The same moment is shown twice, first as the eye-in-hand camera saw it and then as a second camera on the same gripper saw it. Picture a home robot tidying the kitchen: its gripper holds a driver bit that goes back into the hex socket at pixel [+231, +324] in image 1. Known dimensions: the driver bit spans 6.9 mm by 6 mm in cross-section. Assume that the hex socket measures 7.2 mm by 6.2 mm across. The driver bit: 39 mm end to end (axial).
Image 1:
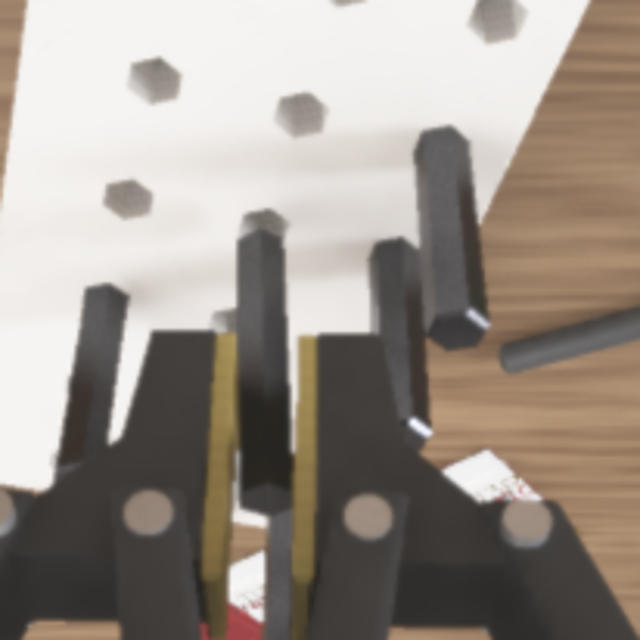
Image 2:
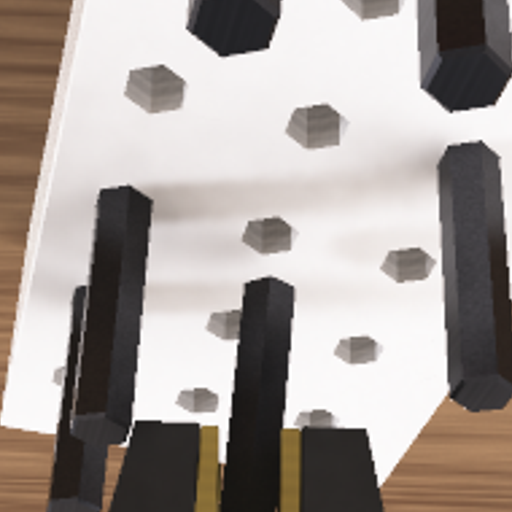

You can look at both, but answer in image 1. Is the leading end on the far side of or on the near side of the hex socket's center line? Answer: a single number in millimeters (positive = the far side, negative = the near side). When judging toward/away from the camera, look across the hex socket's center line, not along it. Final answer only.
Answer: -21
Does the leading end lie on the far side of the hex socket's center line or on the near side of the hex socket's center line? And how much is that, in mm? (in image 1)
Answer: Near side, 21 mm
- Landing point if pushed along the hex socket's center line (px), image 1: (261, 213)
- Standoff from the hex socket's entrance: 6 mm
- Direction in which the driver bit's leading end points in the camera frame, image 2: [0.07, -0.87, 0.49]
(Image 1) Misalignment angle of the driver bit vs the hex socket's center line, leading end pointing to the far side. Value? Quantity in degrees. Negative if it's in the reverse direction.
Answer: 1
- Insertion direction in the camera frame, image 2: [0.02, -0.86, 0.50]
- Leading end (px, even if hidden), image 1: (260, 246)
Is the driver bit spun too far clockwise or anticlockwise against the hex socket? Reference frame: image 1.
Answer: anticlockwise
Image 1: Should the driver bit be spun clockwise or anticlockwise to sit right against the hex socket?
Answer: clockwise
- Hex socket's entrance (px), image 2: (317, 127)
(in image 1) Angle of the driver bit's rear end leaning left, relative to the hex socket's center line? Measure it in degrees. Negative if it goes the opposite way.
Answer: -3
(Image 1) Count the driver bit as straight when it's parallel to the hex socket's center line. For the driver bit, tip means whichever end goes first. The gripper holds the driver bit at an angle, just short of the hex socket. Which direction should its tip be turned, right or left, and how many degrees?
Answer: Right, 3 degrees
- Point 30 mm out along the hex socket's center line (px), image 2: (314, 355)
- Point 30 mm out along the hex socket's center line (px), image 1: (220, 499)
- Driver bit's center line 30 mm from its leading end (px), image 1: (265, 432)
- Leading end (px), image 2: (270, 291)
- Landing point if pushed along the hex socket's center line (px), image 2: (271, 250)
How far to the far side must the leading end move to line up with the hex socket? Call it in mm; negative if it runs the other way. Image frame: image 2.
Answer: -20
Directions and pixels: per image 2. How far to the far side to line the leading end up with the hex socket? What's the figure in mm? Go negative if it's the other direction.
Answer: -20
